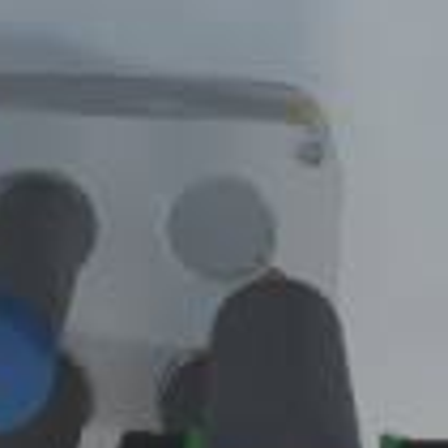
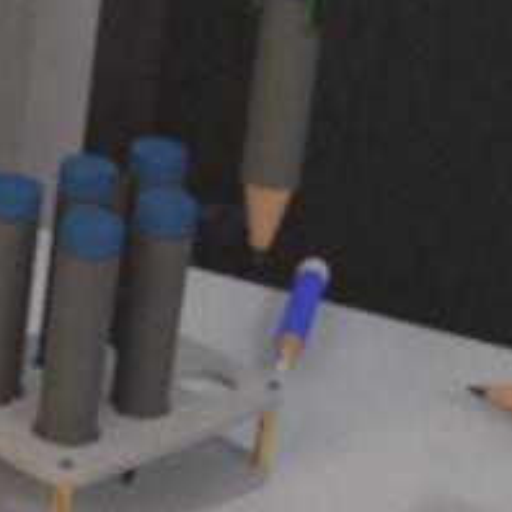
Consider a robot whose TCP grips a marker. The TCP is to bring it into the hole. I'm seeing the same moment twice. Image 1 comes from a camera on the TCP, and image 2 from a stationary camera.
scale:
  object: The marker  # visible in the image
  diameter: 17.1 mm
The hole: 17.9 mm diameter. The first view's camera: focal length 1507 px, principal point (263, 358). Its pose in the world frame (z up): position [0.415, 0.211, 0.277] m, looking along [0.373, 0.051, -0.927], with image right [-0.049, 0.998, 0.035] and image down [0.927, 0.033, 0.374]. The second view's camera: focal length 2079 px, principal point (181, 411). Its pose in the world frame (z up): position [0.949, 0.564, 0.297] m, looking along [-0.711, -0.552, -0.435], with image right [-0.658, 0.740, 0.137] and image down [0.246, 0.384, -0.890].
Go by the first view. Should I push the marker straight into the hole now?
Not yet. Move the marker 8.0 mm to the left and 5.7 mm further from the camera. Then guide it straight in.
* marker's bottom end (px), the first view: (272, 271)
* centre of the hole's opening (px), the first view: (218, 232)
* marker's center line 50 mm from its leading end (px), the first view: (280, 415)
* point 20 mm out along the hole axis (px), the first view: (219, 270)
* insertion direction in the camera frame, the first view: [-0.03, -0.37, 0.93]
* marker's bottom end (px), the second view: (257, 265)
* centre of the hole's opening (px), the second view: (205, 379)
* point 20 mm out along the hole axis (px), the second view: (215, 319)
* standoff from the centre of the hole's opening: 38.9 mm
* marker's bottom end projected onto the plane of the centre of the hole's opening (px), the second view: (237, 383)
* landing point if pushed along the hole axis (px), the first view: (263, 196)
